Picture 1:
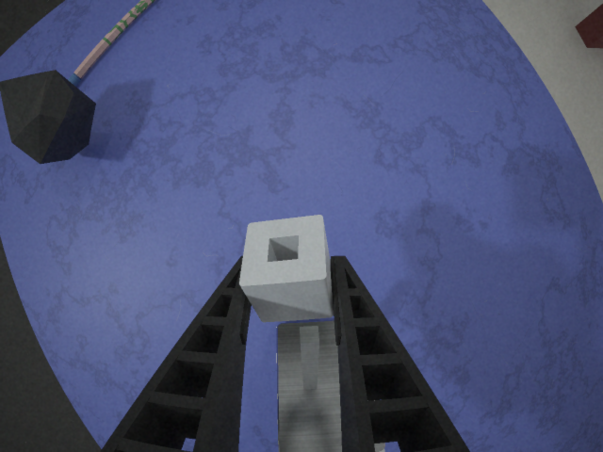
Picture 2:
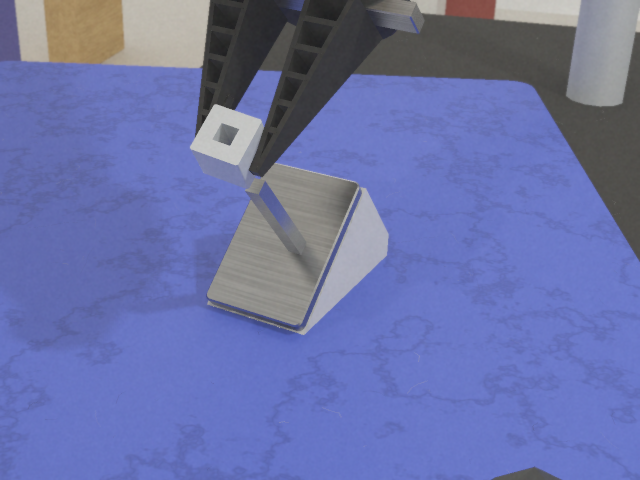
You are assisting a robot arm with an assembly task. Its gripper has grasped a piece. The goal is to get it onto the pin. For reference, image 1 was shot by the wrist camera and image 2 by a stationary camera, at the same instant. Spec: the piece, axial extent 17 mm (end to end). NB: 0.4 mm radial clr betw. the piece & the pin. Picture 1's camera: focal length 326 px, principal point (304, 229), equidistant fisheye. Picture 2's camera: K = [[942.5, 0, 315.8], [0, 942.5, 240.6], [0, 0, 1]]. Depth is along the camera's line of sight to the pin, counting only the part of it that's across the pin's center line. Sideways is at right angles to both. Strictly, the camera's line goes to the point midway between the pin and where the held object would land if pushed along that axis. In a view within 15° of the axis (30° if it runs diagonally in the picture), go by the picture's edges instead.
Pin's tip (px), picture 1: (309, 334)
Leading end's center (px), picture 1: (297, 289)
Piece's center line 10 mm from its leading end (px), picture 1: (289, 267)
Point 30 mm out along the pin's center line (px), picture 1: (308, 281)
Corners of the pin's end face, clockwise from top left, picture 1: (299, 326), (318, 325), (319, 342), (300, 343)
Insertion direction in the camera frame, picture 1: [0.02, 0.69, 0.72]
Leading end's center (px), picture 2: (237, 159)
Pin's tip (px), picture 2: (254, 185)
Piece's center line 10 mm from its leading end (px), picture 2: (230, 145)
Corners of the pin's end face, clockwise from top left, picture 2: (251, 177), (265, 180), (258, 194), (244, 190)
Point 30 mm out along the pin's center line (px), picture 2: (225, 144)
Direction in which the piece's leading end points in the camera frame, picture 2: [0.15, 0.40, 0.90]
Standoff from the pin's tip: 23.8 mm
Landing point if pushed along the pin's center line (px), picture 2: (259, 191)
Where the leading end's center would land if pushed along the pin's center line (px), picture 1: (299, 329)

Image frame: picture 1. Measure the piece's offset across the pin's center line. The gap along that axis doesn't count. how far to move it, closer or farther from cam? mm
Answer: closer, 1.9 mm

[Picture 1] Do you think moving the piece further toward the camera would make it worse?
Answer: No

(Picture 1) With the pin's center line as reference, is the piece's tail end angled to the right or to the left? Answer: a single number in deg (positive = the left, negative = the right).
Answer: 8.1

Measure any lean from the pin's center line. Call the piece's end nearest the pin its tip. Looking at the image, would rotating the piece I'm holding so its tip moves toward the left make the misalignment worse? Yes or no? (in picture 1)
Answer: No
